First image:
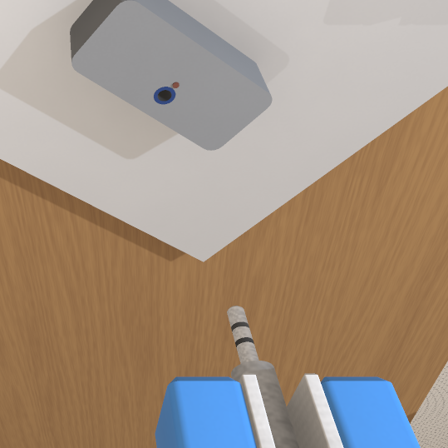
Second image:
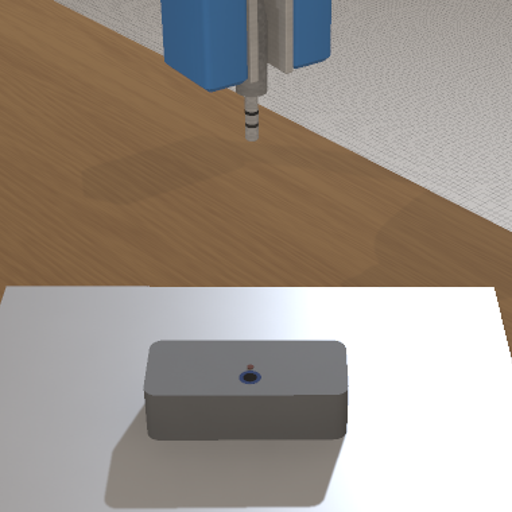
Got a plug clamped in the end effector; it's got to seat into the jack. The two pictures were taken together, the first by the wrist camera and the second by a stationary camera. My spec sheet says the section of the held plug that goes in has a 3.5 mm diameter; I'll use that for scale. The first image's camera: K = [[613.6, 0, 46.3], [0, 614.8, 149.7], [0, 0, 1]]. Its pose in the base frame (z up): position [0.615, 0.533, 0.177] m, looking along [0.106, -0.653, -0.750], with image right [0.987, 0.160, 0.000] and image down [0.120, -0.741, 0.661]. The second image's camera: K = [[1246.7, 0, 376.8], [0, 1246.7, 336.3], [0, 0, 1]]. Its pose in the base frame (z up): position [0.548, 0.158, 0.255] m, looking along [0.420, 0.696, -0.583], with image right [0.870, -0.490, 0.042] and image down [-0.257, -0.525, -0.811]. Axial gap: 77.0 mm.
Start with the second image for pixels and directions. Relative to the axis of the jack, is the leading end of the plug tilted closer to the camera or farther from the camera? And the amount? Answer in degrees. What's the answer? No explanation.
0°
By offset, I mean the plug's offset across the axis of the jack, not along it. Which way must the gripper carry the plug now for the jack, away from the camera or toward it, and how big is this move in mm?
Toward the camera, 3.2 mm.
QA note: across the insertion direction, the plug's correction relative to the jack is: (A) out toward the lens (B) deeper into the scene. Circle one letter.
A
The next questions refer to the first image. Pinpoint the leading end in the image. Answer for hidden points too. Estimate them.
[234, 309]
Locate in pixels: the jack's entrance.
[164, 95]
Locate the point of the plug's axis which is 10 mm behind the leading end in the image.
[247, 352]
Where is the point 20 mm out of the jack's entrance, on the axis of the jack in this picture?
[174, 138]
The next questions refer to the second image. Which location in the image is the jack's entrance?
[250, 377]
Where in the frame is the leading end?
[251, 139]
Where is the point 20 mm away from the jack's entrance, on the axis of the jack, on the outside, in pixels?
[248, 322]
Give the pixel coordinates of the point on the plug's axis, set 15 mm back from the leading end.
[251, 86]
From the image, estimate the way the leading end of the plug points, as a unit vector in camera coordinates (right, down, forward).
[-0.05, 0.82, 0.58]
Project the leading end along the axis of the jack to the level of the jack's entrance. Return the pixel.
[256, 370]
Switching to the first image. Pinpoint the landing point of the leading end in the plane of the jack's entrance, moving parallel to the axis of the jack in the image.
[176, 91]
